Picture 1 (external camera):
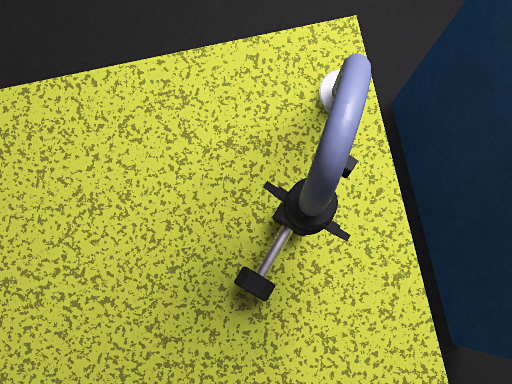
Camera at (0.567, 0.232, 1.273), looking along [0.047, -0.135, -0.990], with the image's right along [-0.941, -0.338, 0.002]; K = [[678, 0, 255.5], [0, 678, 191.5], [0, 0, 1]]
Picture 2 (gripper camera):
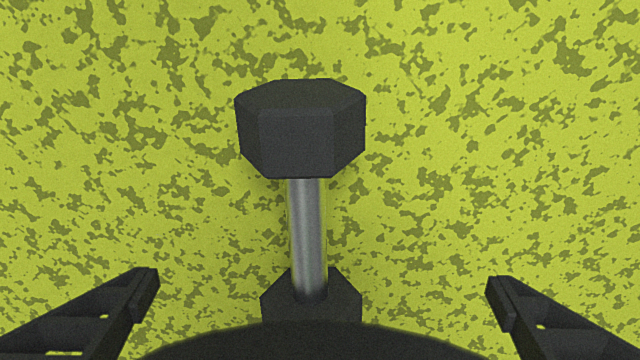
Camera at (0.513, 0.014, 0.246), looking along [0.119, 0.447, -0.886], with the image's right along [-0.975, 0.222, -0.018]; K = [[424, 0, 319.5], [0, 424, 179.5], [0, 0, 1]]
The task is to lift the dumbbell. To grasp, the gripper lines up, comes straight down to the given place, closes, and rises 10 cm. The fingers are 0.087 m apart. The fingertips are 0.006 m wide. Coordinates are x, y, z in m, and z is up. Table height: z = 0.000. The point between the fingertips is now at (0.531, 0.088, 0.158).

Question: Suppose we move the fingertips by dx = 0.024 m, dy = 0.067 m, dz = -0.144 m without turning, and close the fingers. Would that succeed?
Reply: Yes.
